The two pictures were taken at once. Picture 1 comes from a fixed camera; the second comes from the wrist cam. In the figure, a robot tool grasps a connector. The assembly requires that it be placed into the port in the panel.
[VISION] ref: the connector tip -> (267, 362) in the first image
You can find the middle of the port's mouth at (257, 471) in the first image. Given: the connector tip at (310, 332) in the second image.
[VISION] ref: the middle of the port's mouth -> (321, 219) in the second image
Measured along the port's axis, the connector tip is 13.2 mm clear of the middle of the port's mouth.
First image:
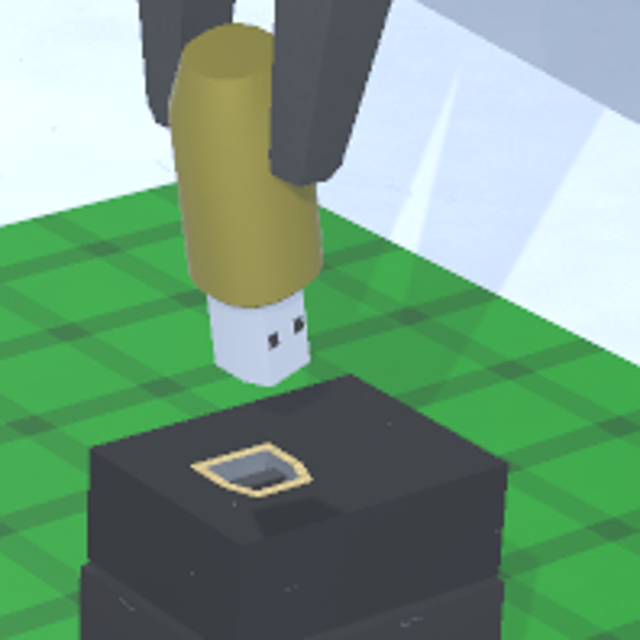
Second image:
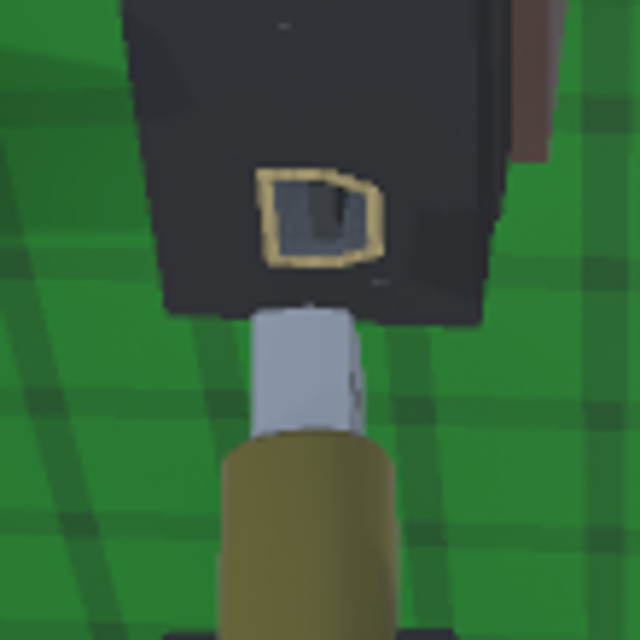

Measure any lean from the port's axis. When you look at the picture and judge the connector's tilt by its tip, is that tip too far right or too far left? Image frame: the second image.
The tip is too far left.
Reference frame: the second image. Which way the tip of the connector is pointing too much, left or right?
It points too much to the left.
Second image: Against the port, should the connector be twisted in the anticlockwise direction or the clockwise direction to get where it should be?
clockwise
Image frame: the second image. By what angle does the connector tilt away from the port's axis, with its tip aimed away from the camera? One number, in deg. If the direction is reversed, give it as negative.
-13.0
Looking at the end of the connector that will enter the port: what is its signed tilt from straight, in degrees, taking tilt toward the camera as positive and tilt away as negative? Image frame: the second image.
13.0°
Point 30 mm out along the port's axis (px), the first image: (269, 207)
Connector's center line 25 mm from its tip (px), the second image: (309, 625)
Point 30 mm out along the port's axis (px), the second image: (264, 491)
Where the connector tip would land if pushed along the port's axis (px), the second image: (333, 220)
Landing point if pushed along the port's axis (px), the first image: (261, 475)
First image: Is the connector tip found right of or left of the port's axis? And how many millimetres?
Right, 0.5 mm
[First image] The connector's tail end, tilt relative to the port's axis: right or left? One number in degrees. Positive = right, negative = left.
-7.4
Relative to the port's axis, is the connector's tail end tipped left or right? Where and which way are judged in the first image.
Left
